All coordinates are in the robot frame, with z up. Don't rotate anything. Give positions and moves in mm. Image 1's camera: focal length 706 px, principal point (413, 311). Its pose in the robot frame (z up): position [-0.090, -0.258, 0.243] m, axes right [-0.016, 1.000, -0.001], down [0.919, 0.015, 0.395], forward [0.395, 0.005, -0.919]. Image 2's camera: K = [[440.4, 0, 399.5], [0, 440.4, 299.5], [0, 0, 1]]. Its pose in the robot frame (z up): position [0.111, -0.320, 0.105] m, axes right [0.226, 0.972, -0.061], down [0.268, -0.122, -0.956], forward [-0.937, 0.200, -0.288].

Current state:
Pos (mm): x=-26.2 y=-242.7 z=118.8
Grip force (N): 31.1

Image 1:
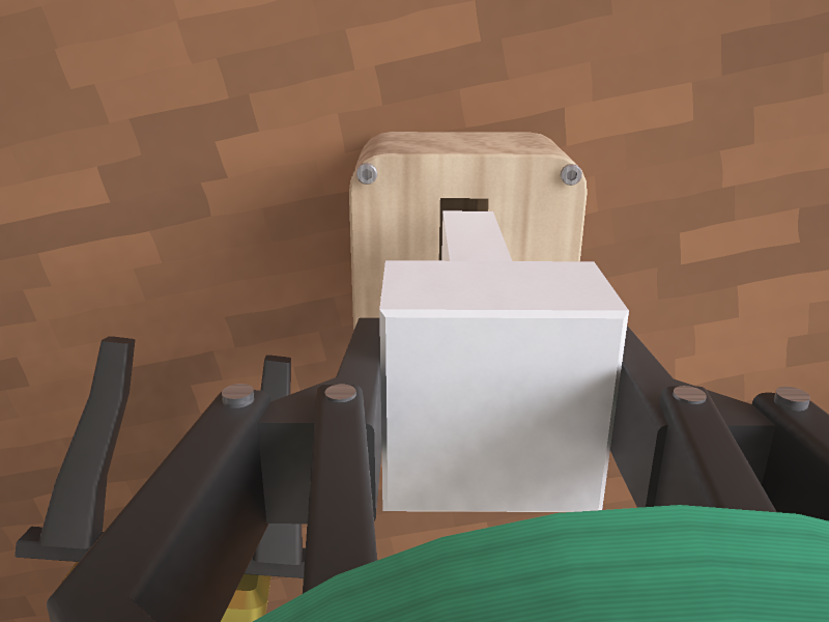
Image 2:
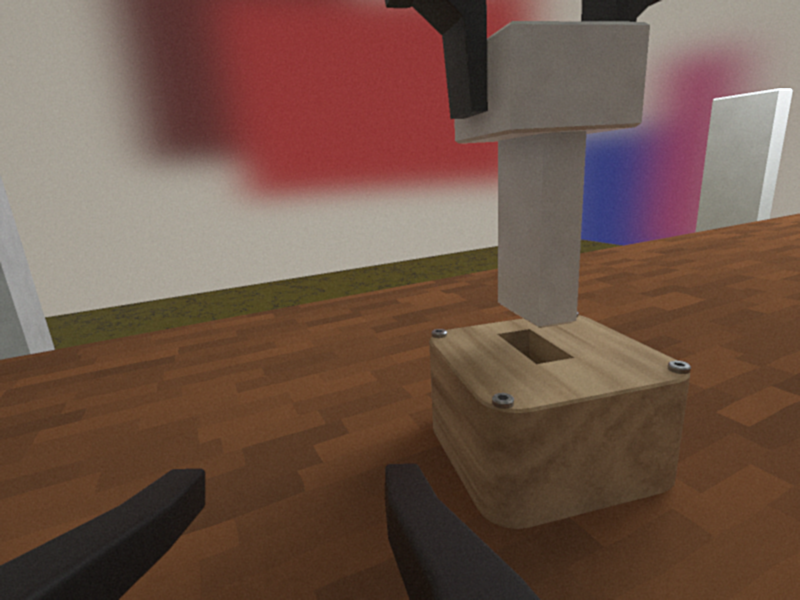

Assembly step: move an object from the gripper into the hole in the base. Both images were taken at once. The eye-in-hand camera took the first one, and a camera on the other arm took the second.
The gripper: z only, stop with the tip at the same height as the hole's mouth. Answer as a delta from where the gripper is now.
x=0.0 y=0.0 z=-12.1
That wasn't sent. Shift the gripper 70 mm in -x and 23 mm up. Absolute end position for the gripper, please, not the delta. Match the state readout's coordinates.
x=-96.2 y=-242.7 z=141.8
